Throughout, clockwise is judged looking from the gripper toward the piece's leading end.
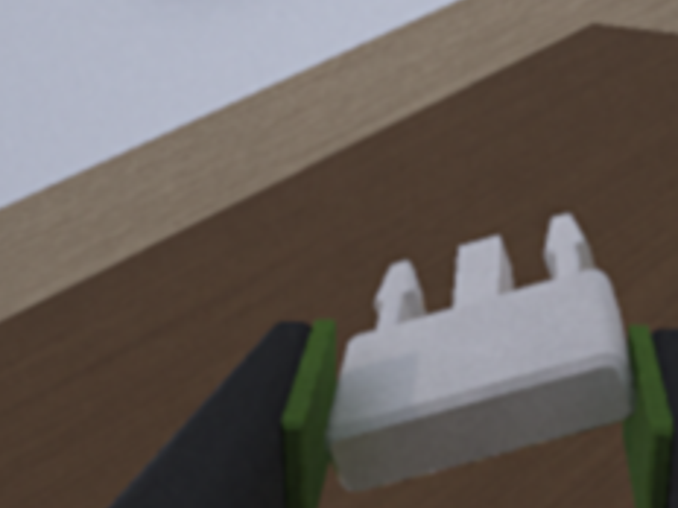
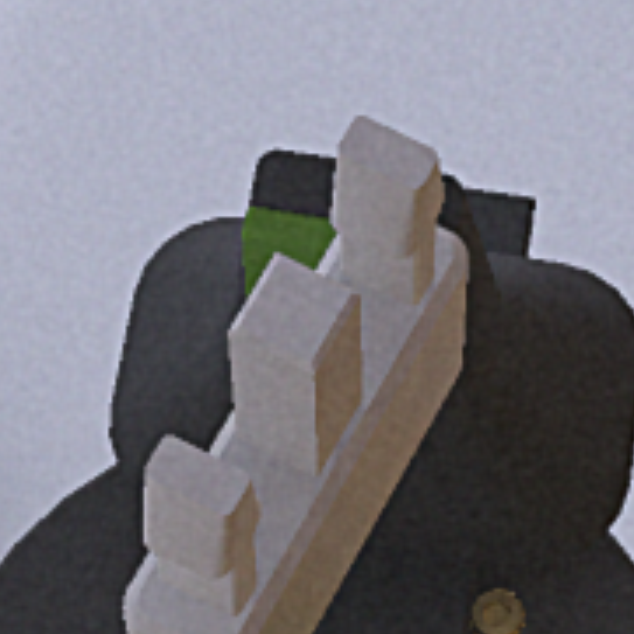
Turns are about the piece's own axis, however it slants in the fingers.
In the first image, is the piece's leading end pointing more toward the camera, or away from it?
away

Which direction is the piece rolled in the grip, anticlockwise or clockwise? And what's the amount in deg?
anticlockwise, 18.9°
